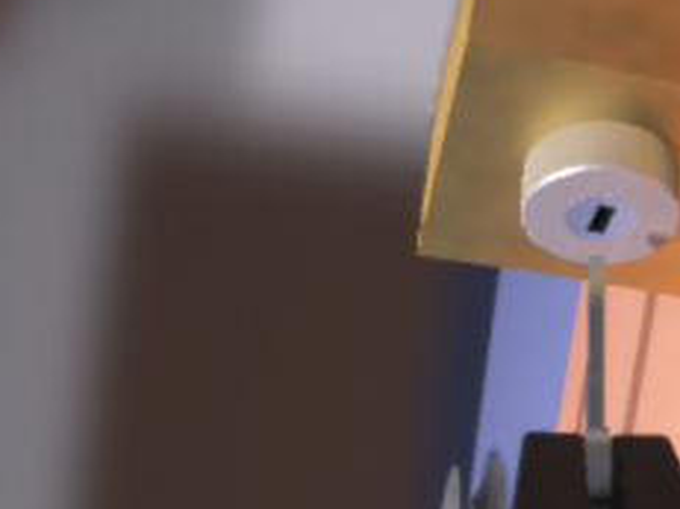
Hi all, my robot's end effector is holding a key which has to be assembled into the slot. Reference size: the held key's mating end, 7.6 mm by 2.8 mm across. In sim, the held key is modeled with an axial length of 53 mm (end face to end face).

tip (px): [596, 259]
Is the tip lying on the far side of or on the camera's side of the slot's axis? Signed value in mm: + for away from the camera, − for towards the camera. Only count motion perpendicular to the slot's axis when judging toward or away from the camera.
-0.7
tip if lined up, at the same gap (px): [601, 261]
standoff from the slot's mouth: 9.6 mm
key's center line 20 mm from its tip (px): [596, 358]
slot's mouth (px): [601, 219]
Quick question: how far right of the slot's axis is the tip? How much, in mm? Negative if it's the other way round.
-0.8
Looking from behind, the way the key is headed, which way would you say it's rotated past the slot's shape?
Counterclockwise.
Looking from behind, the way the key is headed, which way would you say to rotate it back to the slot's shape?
Clockwise.
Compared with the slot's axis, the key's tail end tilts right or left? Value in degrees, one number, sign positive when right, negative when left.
0
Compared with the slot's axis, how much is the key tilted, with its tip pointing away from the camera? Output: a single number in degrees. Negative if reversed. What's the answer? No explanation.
0
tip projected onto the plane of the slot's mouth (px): [597, 217]
